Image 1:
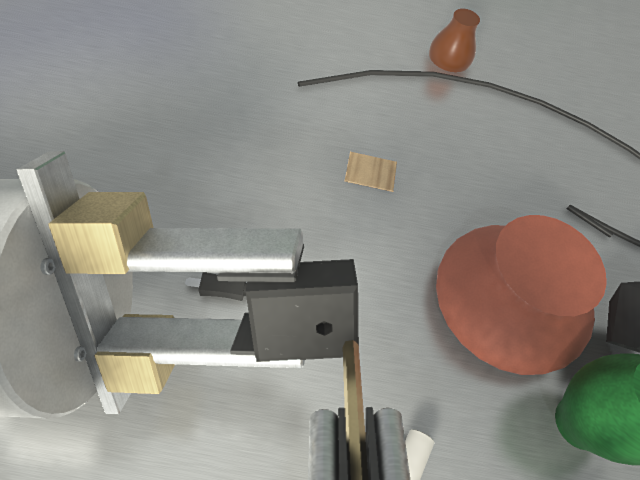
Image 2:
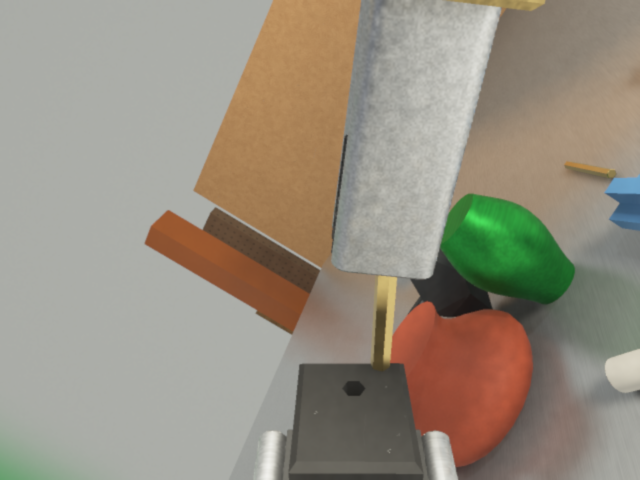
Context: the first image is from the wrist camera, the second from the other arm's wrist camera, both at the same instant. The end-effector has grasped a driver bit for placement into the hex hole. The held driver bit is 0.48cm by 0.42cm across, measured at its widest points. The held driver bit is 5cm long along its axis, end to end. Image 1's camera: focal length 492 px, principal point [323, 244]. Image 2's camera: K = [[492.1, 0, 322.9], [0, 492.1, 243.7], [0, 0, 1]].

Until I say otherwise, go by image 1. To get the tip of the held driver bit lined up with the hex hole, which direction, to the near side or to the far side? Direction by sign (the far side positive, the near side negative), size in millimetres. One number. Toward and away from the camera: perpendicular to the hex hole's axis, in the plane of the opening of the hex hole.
-7
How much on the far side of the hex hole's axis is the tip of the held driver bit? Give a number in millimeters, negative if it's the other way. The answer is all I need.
7
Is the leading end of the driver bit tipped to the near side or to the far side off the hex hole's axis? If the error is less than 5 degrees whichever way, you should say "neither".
neither
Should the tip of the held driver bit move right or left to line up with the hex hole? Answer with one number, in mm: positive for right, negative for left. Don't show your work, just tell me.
-7
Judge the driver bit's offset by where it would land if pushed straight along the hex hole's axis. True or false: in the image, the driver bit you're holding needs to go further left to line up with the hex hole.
True
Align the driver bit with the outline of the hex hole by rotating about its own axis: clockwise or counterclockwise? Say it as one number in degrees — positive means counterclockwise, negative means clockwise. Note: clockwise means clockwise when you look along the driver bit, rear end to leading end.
20.0
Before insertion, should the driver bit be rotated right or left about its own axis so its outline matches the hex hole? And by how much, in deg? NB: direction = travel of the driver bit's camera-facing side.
Left, 20.0 degrees
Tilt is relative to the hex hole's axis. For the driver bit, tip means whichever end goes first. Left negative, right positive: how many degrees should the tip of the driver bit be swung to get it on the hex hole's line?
-2.6°
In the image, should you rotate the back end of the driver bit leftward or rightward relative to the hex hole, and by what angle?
Rightward, 2.6°
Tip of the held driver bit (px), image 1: [350, 345]
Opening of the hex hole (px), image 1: [324, 328]
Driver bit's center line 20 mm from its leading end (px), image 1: [353, 397]
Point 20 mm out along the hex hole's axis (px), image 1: [326, 378]
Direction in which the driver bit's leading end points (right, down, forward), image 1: [0.01, -0.50, 0.86]
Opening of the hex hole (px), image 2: [353, 388]
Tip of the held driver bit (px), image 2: [379, 365]
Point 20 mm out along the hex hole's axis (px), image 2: [354, 317]
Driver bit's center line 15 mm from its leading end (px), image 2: [383, 316]
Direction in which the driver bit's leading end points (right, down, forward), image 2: [0.01, 0.87, 0.50]
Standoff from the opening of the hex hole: 0 mm
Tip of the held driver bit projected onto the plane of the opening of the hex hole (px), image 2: [379, 366]
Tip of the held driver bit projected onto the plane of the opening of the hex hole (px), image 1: [350, 344]
